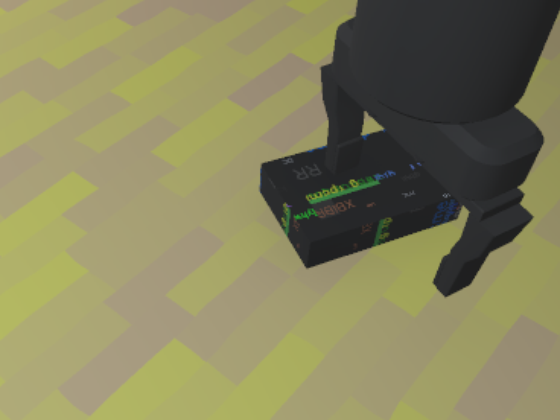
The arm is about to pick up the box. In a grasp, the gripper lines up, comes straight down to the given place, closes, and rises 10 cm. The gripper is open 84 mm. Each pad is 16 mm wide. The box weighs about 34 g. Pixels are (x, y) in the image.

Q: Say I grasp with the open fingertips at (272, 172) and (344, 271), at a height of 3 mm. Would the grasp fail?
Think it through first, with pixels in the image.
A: Way in: clear.
The fingers overlap it by 19 mm from their tips.
Width at the pads: 64 mm
Once gripped, the pads press on it head-on.
Weight: about 34 g
Center of mass: (360, 191), 35 mm horizontally from the middle of where it's gripped
The pads can hold that.
Answer: No.
